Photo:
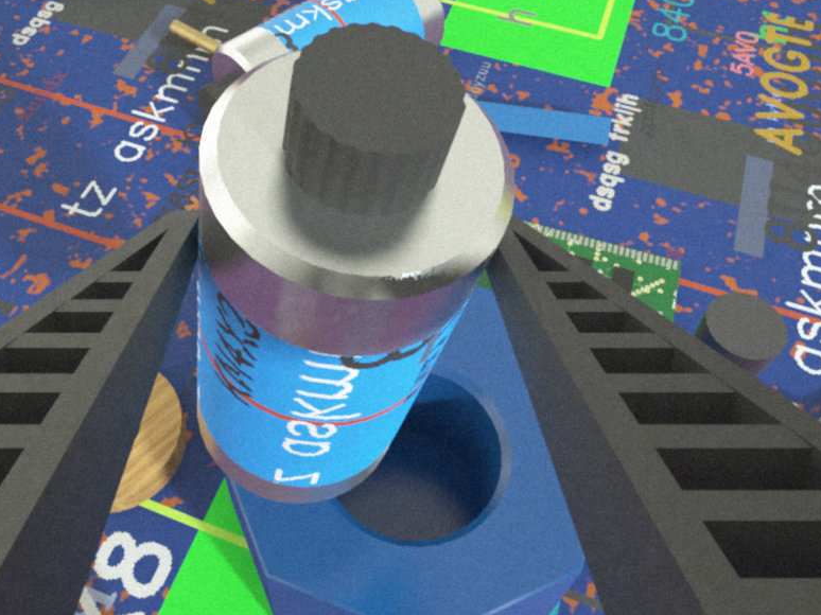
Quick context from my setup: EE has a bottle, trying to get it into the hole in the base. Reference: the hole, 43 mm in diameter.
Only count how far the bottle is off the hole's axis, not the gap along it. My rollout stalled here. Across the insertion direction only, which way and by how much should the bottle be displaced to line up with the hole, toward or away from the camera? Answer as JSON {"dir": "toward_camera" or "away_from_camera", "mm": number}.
{"dir": "away_from_camera", "mm": 6}
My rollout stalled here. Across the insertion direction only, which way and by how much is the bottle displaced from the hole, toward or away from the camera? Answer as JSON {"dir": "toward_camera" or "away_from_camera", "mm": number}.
{"dir": "toward_camera", "mm": 6}
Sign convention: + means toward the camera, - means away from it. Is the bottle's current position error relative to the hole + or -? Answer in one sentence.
The error is +.
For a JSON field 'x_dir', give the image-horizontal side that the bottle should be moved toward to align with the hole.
right
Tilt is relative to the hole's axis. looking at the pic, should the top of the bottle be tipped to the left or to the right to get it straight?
left
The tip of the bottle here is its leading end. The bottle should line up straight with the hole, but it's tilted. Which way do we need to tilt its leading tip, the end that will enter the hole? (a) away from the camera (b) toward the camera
b
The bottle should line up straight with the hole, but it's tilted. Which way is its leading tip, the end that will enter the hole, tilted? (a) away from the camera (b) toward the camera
a
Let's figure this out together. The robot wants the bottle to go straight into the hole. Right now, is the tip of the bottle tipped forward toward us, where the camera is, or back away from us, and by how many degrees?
Back away from us, 3 degrees.
